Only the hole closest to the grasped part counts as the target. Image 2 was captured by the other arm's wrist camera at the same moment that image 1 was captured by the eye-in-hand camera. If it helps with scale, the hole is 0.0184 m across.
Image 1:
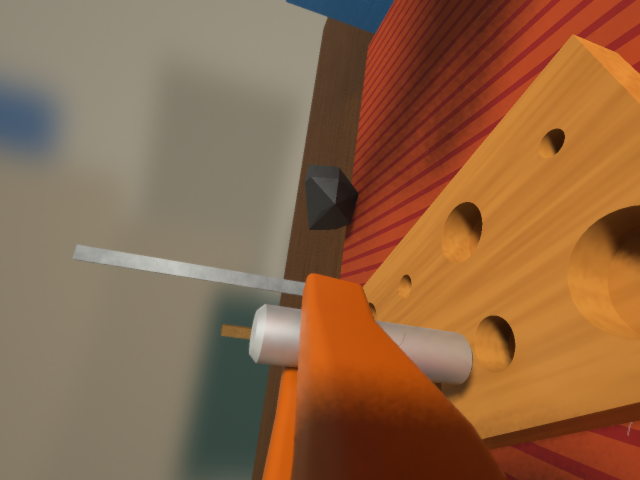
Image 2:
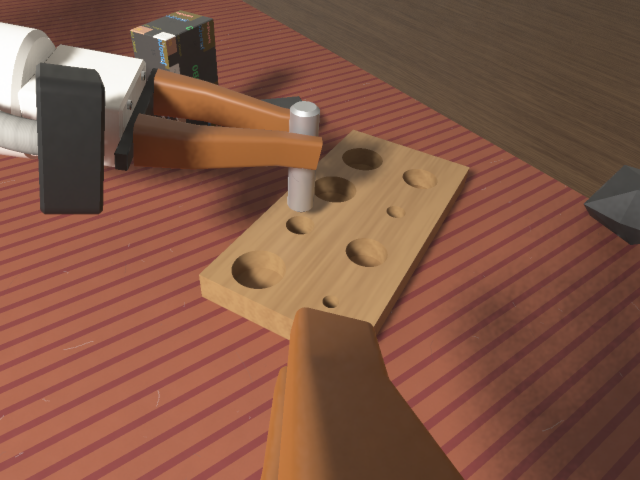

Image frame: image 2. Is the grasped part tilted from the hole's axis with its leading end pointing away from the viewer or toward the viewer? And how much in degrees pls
0.0 degrees
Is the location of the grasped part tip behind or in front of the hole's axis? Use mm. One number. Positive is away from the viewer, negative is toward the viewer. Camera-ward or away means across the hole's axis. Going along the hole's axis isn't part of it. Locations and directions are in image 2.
7.6
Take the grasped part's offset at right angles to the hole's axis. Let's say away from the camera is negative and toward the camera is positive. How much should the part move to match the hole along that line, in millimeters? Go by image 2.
+7.6 mm
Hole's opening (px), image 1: (493, 343)
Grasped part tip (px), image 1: (460, 358)
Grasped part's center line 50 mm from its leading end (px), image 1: (316, 340)
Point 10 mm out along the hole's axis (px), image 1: (467, 339)
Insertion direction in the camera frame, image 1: [0.95, 0.19, 0.24]
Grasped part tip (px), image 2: (300, 206)
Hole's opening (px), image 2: (300, 225)
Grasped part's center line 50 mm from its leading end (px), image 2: (303, 136)
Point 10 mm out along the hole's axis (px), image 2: (300, 212)
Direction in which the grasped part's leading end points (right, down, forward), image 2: [-0.06, 0.75, 0.66]
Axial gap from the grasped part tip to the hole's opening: 9.3 mm
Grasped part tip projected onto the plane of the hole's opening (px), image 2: (299, 217)
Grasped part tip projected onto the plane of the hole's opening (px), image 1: (484, 361)
